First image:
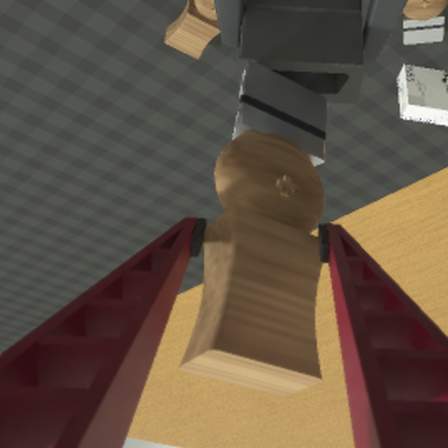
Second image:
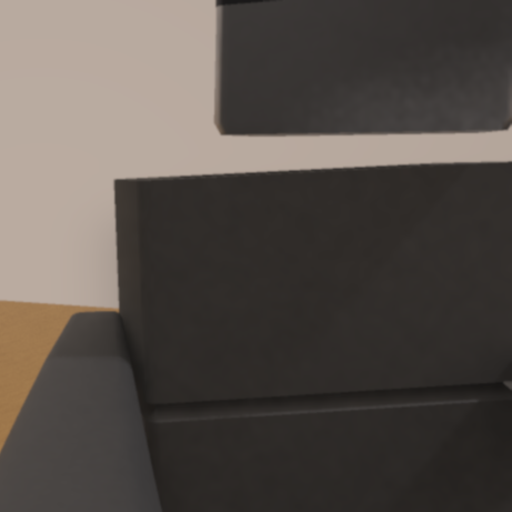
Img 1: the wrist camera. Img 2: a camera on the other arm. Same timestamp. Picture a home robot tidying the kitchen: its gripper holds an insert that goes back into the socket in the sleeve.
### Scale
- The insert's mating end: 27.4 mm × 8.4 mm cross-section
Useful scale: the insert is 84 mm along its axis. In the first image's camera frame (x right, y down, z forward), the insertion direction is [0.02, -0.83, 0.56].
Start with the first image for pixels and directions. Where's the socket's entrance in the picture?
(300, 82)
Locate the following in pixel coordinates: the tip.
(282, 87)
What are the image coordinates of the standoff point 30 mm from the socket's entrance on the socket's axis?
(298, 166)
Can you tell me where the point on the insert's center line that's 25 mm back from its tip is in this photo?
(274, 156)
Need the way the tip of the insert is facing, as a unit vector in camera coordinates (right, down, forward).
[0.07, -0.82, 0.57]
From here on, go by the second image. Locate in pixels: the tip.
(358, 133)
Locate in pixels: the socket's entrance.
(301, 170)
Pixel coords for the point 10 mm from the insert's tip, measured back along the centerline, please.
(362, 30)
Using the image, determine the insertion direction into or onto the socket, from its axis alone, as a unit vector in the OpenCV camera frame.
[0.05, 0.99, 0.11]
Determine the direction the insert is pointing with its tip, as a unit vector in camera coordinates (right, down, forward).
[0.00, 0.99, 0.12]
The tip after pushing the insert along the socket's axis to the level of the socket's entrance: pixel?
(358, 168)
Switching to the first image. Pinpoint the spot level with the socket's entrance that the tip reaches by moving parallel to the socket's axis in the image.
(282, 78)
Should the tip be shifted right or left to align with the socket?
Right
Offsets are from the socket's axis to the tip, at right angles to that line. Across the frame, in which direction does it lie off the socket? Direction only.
left
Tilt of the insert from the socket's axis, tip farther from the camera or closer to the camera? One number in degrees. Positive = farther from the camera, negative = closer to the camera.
+1
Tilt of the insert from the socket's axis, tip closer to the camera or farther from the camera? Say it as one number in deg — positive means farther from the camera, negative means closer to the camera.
+1
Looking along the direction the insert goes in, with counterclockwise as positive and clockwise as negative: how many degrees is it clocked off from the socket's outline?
-30°
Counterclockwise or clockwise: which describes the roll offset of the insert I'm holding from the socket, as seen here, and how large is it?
Clockwise, 30°.
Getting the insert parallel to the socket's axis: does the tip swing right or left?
Left
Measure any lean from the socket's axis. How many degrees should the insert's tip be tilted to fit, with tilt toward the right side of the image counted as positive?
-3°
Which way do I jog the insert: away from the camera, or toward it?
away
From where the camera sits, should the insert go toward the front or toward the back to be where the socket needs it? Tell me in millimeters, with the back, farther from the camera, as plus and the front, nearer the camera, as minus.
+1.5 mm
